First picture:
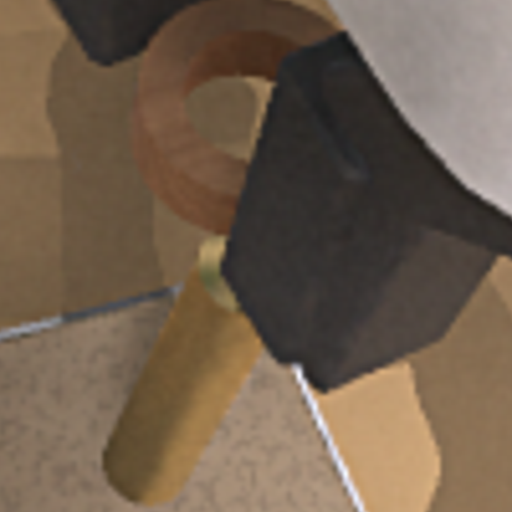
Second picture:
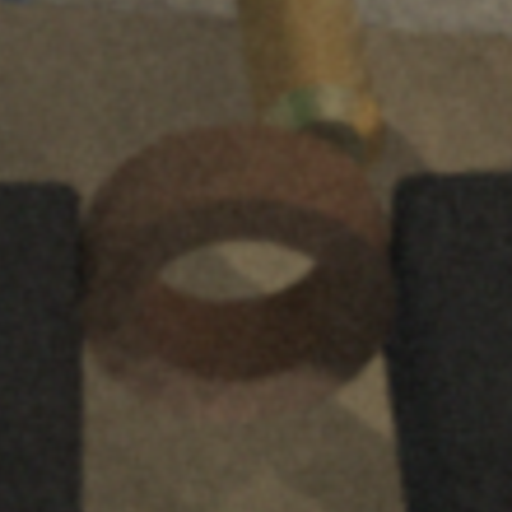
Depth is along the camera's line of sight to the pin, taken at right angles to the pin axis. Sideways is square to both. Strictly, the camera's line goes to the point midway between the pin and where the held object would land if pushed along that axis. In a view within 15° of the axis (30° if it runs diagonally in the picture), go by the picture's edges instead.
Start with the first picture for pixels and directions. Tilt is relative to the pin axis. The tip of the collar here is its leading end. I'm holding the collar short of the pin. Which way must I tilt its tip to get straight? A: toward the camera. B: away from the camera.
A
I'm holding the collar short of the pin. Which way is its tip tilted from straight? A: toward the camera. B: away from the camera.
B
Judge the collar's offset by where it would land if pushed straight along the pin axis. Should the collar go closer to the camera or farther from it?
Closer
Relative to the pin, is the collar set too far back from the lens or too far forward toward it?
Too far back from the lens, 4 mm.
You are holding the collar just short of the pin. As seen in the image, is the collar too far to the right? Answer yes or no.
No
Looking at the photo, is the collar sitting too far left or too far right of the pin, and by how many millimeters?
Too far left, 5 mm
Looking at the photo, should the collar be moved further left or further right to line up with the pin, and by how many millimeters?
Further right, 5 mm
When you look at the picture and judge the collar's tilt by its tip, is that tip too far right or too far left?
The tip is too far right.
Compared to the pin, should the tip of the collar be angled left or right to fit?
Left.
